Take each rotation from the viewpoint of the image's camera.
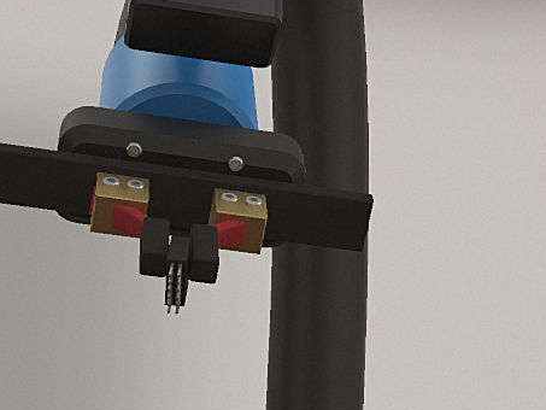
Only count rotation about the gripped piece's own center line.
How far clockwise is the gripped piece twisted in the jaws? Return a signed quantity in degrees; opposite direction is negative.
-6
